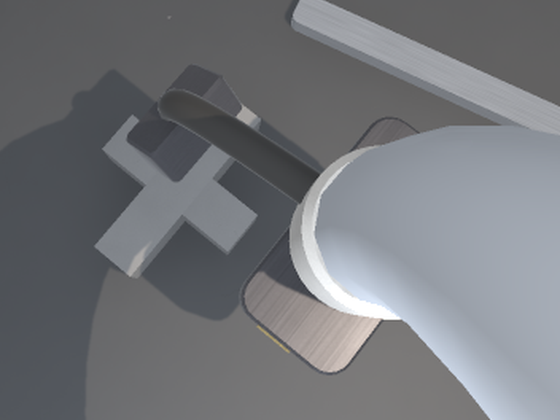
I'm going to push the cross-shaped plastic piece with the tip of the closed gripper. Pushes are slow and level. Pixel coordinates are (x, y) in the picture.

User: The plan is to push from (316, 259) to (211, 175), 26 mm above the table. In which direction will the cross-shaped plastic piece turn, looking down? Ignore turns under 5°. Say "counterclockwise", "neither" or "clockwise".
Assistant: counterclockwise
